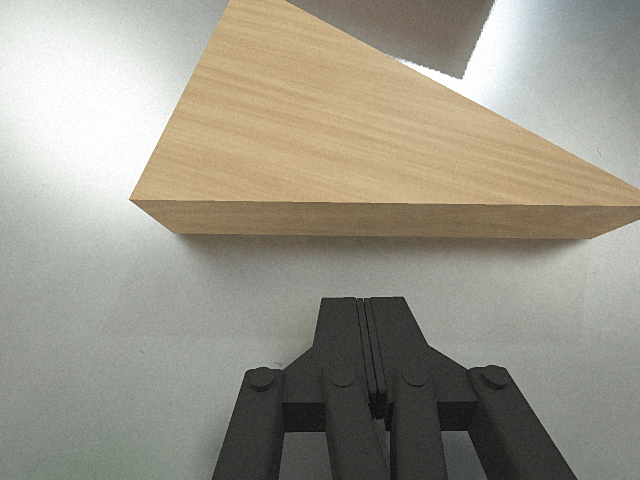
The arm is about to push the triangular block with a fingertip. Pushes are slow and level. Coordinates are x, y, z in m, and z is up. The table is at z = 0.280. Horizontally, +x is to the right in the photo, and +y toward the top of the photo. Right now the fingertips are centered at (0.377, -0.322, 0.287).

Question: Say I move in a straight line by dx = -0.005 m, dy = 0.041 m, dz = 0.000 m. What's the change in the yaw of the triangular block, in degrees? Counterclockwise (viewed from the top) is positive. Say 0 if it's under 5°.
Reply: 0
